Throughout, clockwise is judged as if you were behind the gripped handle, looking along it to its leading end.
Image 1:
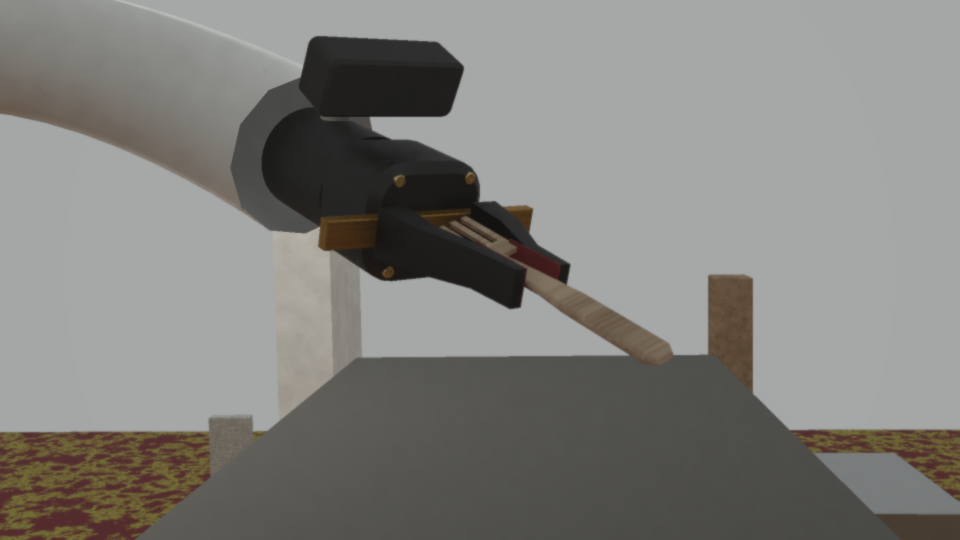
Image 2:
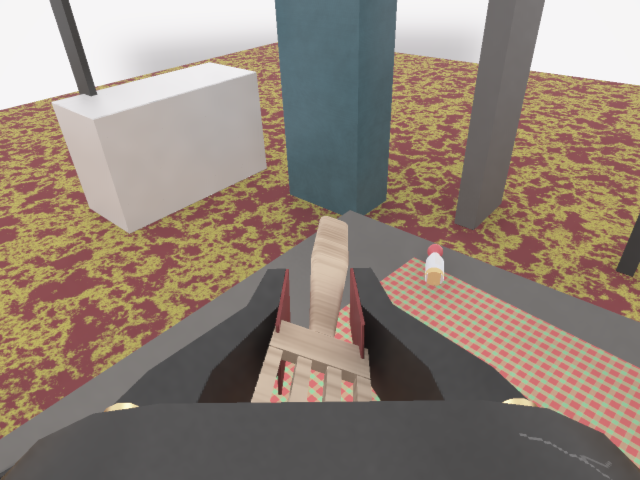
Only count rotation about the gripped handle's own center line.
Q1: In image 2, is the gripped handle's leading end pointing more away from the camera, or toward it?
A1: Away

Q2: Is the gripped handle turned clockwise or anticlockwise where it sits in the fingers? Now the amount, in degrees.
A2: Clockwise, 20 deg

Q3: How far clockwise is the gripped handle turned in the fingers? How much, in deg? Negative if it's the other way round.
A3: 20
